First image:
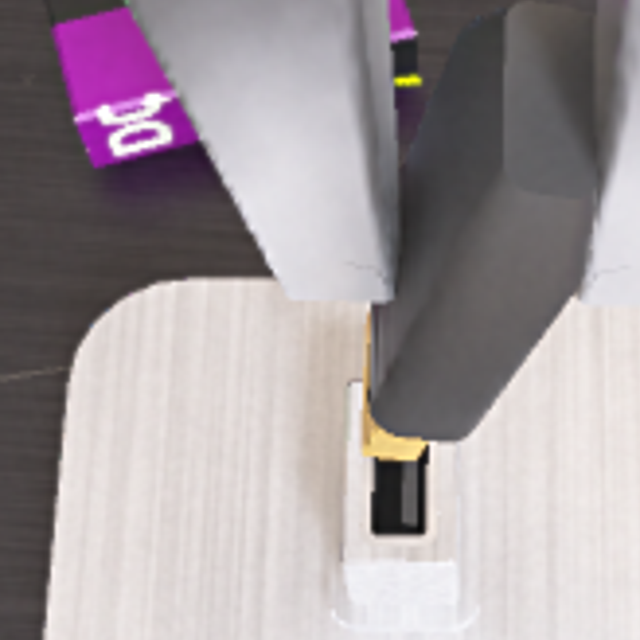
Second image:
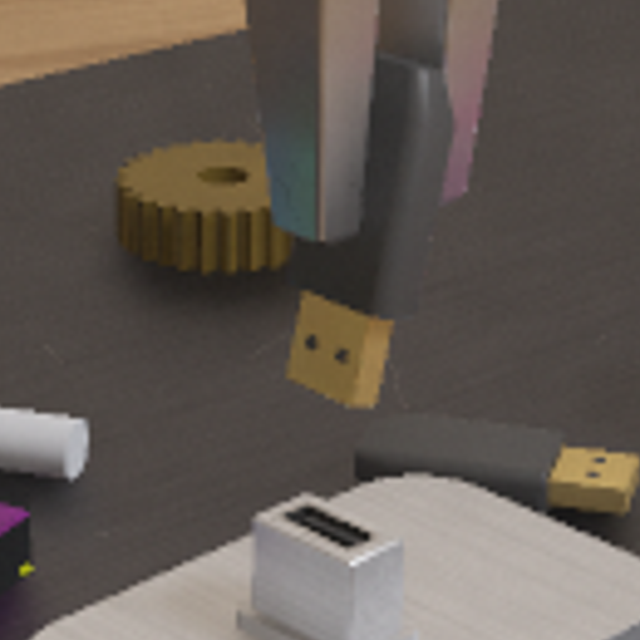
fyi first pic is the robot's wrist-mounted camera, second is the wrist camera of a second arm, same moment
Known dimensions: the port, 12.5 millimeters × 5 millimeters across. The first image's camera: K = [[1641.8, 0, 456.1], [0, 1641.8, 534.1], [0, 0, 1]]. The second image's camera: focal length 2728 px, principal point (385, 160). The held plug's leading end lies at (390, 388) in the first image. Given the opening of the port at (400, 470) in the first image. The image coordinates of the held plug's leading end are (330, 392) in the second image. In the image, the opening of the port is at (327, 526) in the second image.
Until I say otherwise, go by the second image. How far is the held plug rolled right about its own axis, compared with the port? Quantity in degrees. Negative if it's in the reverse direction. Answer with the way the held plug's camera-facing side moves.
-1
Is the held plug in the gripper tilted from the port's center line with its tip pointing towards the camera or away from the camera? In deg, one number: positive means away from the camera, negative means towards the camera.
-10
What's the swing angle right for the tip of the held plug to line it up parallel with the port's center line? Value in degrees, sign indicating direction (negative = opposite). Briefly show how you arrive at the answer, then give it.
Tip at (330, 392)
30 mm back along its center line: (378, 159)
If it were straight, that would be at (333, 165)
The difference has a component of 45.0 px right
At about 8.2 px/mm, that's 45.0 / 8.2 = 5.5 mm
Its top leans asin(5.5 / 30) = 11° that way, so its tip points left
Final answer: 11
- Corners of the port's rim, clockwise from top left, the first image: (374, 405), (429, 405), (426, 536), (370, 536)
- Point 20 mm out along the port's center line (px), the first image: (389, 381)
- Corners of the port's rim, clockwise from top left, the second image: (279, 516), (307, 504), (377, 536), (349, 549)
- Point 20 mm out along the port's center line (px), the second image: (329, 382)
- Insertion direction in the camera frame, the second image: [-0.02, 0.94, 0.34]
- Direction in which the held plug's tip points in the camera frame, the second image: [-0.20, 0.97, 0.16]
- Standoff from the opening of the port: 18.7 mm
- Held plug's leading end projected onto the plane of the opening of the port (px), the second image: (328, 526)
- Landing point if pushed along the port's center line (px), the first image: (400, 471)
